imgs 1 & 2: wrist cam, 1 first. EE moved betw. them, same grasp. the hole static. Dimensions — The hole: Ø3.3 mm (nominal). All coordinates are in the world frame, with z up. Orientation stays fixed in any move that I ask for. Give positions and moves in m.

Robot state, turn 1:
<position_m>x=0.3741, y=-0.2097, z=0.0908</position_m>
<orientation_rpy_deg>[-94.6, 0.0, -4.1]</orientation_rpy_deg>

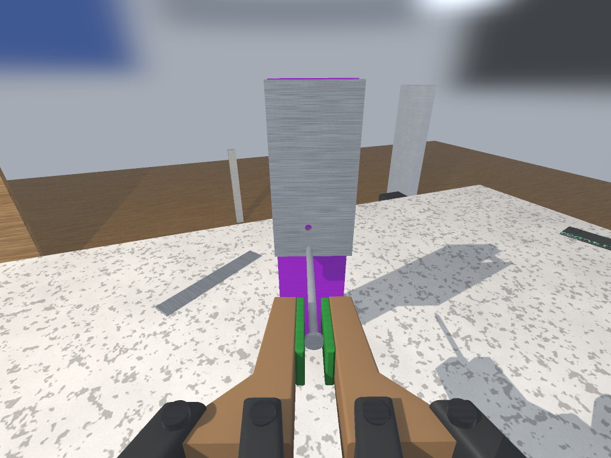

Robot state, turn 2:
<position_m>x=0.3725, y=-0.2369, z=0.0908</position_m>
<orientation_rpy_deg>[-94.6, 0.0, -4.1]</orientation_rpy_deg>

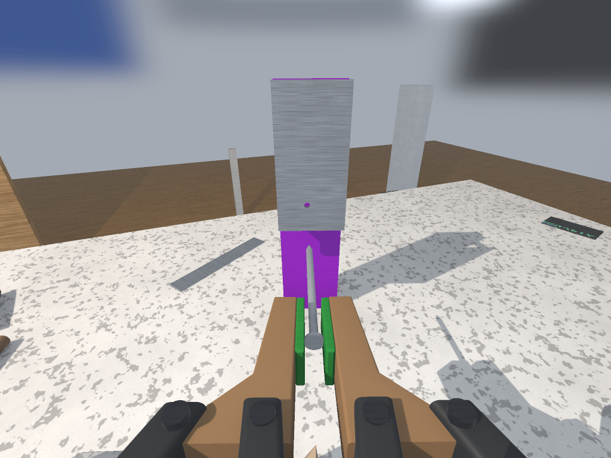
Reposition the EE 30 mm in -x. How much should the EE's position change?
x=-0.0300, y=0.0000, z=0.0000

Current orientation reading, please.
[-94.6, 0.0, -4.1]

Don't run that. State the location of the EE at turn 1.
x=0.3741, y=-0.2097, z=0.0908
